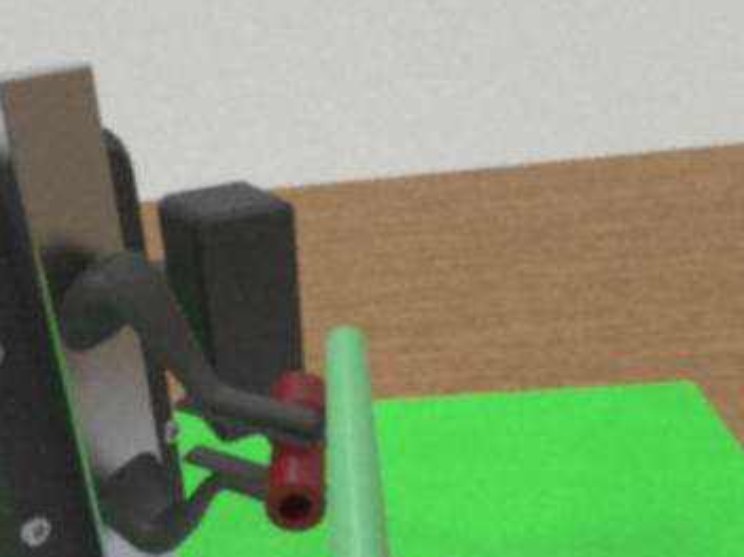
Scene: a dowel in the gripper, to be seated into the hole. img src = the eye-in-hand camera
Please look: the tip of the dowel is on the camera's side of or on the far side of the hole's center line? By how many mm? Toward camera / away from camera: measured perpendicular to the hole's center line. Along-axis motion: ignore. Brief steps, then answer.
Leading end at [345, 344], hole at [295, 508]
Gap along the axis ≈ 6.1 mm
Pushed straight in, it lands at [344, 322]
Its miss has a component of 185.1 px towards the camera
Scale that way ≈ 6.5 px/mm
Offset = 185.1 / 6.5 = 28.5 mm
Answer: camera's side, 28.5 mm
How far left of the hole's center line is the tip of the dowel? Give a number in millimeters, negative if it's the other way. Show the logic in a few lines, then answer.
Leading end at [345, 344], hole at [295, 508]
Gap along the axis ≈ 6.1 mm
Pushed straight in, it lands at [344, 322]
Its miss has a component of 46.4 px right
Scale that way ≈ 7.64 px/mm
Offset = 46.4 / 7.64 = 6.1 mm
Answer: -6.1
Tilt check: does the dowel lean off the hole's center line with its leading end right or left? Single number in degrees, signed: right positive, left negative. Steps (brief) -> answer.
Leading end at [345, 344]
30 mm back along its center line: [357, 514]
If it were straight, that would be at [355, 507]
The difference has a component of 2.3 px right
At about 12.4 px/mm, that's 2.3 / 12.4 = 0.2 mm
Its back end leans asin(0.2 / 30) = 0° that way
Answer: 0
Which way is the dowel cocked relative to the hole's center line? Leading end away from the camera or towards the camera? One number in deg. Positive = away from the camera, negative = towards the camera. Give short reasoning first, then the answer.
Leading end at [345, 344]
30 mm back along its center line: [357, 514]
If it were straight, that would be at [355, 507]
The difference has a component of 6.7 px away from the camera
At about 9.89 px/mm, that's 6.7 / 9.89 = 0.7 mm
Its back end leans asin(0.7 / 30) = 1° that way, so its leading end points towards the camera
Answer: -1
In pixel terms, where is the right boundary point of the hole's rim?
[313, 508]
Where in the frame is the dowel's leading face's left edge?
[325, 344]
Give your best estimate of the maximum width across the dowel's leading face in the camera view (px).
40 px
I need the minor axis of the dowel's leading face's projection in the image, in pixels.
35 px
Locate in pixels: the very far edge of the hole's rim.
[295, 522]
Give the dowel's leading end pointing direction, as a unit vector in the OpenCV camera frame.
[-0.01, -0.49, 0.87]
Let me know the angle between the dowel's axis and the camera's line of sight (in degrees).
27°
